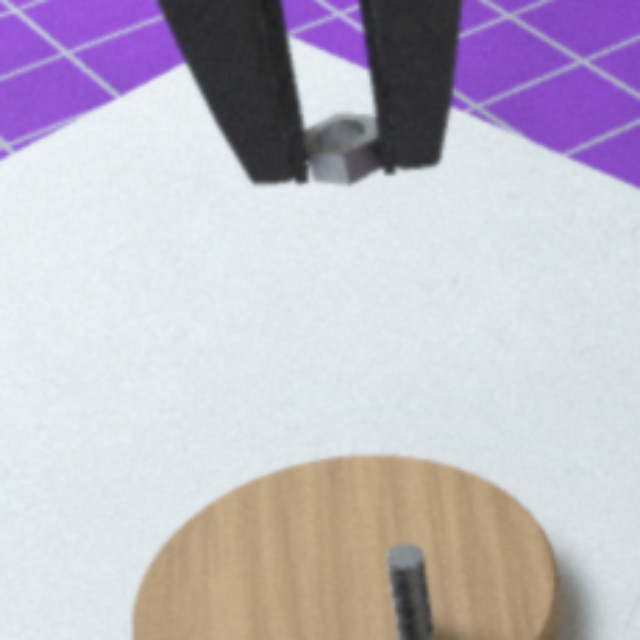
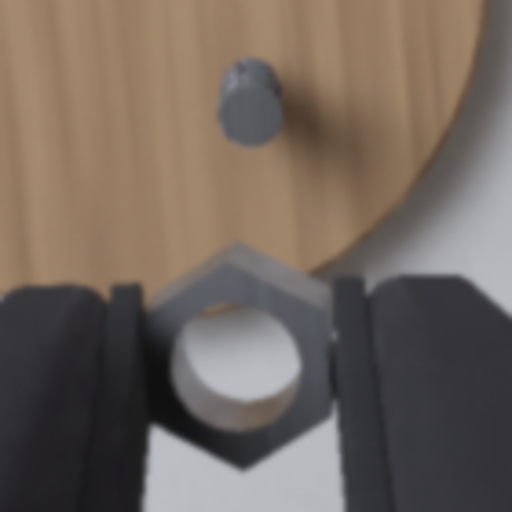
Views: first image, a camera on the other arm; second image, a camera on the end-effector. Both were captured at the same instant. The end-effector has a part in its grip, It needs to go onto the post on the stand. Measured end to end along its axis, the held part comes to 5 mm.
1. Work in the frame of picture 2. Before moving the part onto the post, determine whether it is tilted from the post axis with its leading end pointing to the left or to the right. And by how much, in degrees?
5° right

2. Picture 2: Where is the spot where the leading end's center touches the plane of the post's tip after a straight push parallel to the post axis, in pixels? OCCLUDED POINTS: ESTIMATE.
(252, 117)

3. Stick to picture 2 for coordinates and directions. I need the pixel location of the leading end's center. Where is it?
(245, 339)

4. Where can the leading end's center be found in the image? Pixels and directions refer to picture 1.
(348, 165)

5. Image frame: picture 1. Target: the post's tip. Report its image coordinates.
(404, 555)

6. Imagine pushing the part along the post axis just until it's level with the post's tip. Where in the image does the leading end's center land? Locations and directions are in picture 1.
(406, 555)

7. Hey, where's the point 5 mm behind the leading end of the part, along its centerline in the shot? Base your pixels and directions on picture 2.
(235, 366)

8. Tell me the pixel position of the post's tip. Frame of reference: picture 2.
(249, 116)

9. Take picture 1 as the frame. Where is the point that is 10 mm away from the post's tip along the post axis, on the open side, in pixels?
(397, 506)

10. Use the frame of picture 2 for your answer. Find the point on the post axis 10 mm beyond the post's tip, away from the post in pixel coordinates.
(249, 136)

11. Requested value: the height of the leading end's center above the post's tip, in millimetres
70.9

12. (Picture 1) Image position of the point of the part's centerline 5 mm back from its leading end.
(340, 133)
